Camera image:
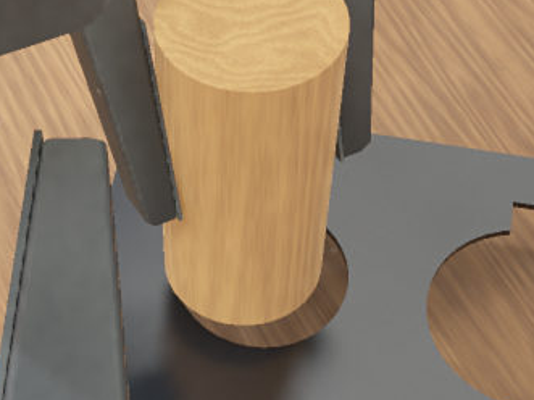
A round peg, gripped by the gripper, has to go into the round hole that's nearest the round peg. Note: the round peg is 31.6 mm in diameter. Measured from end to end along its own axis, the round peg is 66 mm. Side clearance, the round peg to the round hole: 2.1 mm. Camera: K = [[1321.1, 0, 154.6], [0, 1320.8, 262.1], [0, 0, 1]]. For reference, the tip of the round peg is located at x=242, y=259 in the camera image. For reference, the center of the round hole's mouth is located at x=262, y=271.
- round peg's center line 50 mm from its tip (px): x=248, y=87
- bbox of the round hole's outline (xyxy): [176, 201, 348, 347]
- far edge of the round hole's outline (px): x=267, y=202
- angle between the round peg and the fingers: 20°
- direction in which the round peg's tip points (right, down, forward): [0.03, 0.59, 0.81]
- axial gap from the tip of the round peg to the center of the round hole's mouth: 8 mm
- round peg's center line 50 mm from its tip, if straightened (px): x=254, y=99
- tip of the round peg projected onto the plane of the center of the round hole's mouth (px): x=241, y=279
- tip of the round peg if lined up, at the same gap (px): x=264, y=251

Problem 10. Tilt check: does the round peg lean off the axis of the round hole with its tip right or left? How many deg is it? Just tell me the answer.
right, 1°

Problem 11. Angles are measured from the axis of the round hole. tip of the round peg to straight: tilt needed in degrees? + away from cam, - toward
+3°

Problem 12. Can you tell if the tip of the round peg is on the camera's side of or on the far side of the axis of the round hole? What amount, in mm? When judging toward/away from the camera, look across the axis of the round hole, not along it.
camera's side, 2 mm

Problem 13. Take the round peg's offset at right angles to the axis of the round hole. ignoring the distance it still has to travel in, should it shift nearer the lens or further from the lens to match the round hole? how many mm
further from the lens, 2 mm
